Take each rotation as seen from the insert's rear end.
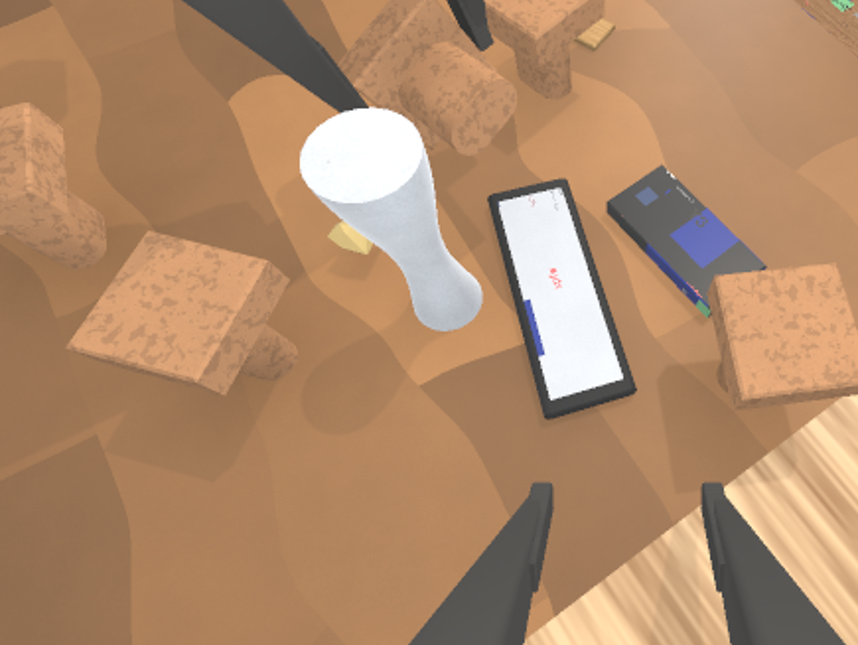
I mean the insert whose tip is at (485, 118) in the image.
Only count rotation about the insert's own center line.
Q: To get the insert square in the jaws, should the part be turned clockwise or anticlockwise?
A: anticlockwise

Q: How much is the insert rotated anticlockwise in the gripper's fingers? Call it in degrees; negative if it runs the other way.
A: -14
